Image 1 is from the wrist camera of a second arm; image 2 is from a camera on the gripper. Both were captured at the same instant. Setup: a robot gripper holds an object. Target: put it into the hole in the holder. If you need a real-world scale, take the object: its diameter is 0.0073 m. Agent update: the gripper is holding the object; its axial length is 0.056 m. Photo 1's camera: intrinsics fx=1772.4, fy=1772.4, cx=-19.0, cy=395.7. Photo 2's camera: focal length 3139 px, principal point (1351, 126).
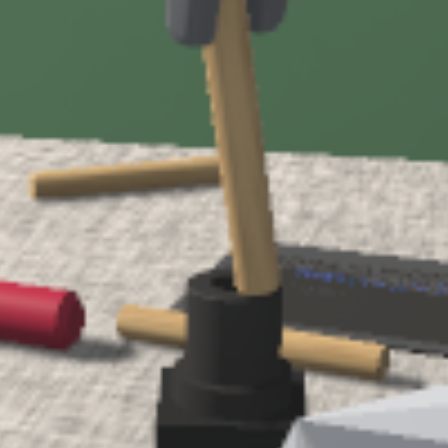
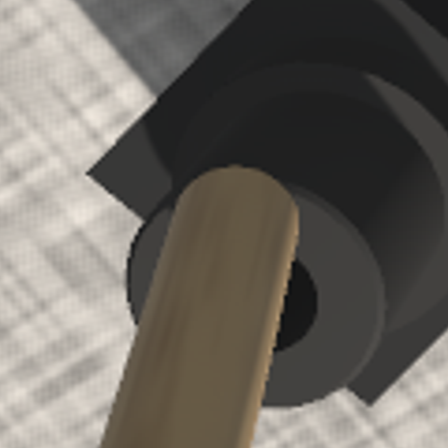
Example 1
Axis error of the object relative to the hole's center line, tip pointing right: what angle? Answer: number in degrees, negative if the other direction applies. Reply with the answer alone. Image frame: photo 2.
-12

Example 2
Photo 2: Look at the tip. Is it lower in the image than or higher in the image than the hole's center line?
Higher

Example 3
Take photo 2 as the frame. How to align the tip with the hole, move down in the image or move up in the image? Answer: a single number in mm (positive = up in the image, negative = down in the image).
-5.5
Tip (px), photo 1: (258, 286)
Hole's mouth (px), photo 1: (234, 282)
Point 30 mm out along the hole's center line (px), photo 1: (238, 105)
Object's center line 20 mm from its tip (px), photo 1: (244, 175)
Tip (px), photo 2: (237, 220)
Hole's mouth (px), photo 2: (253, 296)
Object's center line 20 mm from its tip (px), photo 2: (201, 352)
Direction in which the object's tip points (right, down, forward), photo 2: [-0.23, -0.34, 0.91]
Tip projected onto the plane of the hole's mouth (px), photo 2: (241, 215)
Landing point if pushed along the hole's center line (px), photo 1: (258, 290)

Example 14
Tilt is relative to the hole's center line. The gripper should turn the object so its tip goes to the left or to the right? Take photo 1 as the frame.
So the tip goes to the left.
